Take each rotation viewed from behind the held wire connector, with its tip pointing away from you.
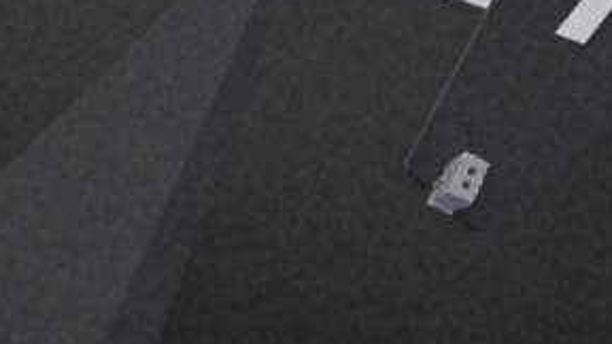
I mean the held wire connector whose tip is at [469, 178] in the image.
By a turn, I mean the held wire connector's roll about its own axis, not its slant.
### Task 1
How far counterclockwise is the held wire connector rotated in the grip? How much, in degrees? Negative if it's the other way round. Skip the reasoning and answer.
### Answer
-15
